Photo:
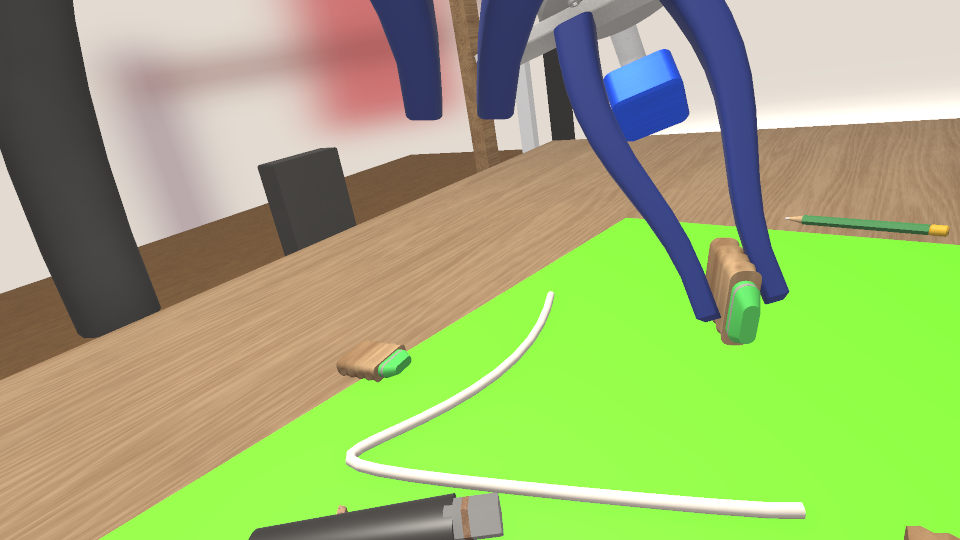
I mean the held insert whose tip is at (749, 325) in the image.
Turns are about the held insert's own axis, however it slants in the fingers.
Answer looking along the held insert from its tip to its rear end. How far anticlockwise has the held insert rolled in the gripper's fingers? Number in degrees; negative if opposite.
-21
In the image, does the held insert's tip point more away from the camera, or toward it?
Toward
